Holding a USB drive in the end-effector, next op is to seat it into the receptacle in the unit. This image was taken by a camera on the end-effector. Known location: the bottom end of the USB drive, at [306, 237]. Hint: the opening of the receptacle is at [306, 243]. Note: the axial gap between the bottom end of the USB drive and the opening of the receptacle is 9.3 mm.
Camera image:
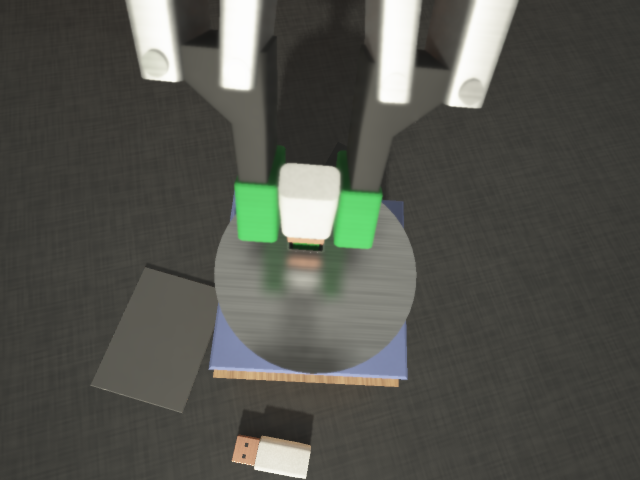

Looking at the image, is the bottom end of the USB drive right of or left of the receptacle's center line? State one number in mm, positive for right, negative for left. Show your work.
Leading end at [306, 237], receptacle at [306, 243]
Gap along the axis ≈ 9.3 mm
Pushed straight in, it lands at [305, 245]
Its miss has a component of 0.5 px left
Scale that way ≈ 2.76 px/mm
Offset = 0.5 / 2.76 = 0.2 mm
Final answer: -0.2

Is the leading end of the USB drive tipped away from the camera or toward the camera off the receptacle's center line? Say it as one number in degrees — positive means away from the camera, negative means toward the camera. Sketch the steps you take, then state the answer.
Leading end at [306, 237]
30 mm back along its center line: [308, 198]
If it were straight, that would be at [308, 198]
The difference has a component of 0.0 px toward the camera
At about 3.49 px/mm, that's 0.0 / 3.49 = 0.0 mm
Its rear end leans asin(0.0 / 30) = 0° that way
Final answer: 0
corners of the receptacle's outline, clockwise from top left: [289, 236], [323, 238], [322, 251], [288, 249]
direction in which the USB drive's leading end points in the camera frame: [-0.07, 0.32, 0.95]
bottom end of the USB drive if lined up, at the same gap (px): [306, 235]
